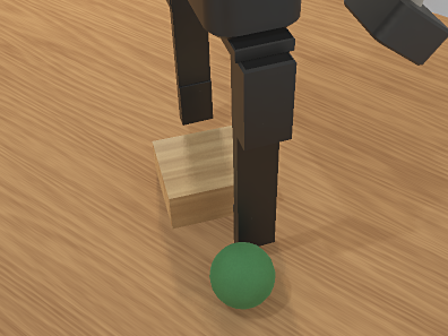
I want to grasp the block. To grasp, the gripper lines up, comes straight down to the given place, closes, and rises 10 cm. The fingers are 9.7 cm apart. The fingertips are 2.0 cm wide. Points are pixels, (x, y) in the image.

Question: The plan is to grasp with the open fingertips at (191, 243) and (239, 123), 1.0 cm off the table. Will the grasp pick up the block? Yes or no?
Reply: Yes
